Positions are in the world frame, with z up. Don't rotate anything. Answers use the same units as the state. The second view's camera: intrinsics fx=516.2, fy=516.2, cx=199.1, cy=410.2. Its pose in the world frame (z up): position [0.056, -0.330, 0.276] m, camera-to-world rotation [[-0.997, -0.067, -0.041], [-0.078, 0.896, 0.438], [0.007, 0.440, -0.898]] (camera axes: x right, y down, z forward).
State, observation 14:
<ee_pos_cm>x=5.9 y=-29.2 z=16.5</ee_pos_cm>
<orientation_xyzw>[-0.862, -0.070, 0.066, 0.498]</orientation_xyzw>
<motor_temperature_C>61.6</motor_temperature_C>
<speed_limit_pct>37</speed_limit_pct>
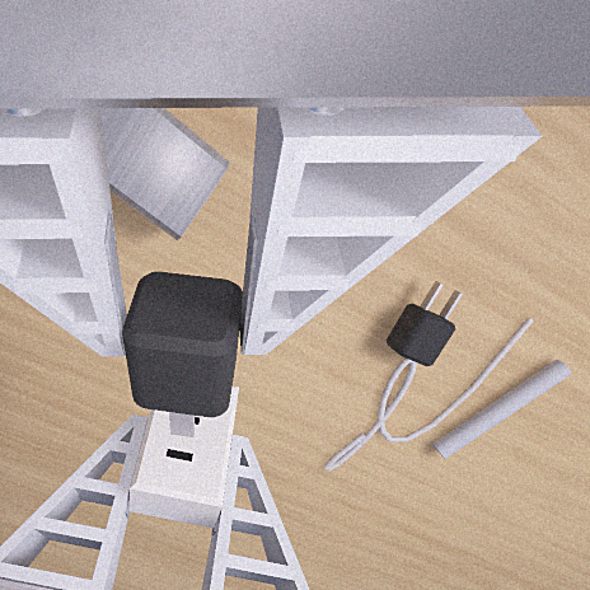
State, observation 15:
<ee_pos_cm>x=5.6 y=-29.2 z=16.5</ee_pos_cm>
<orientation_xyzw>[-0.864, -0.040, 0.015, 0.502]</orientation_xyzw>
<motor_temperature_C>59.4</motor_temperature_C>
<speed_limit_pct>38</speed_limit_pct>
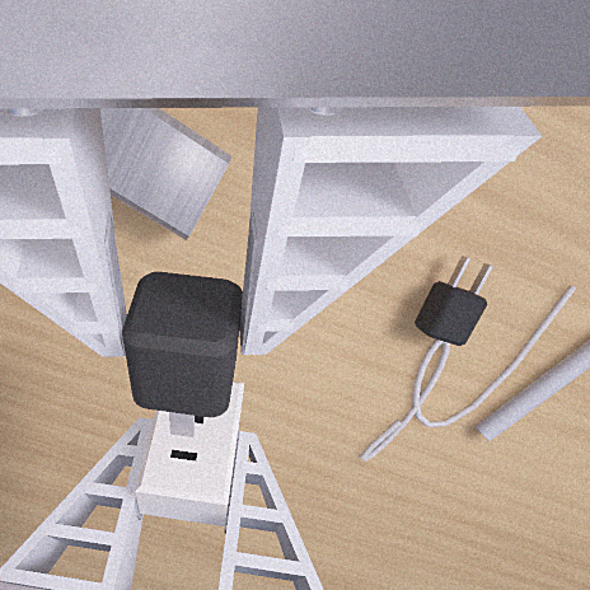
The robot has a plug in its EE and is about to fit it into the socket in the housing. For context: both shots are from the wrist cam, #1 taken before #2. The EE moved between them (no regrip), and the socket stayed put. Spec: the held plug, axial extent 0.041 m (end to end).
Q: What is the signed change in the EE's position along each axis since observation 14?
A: x=-0.3 y=0.0 z=0.0
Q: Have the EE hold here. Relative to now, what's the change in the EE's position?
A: x=0.0 y=0.0 z=0.0
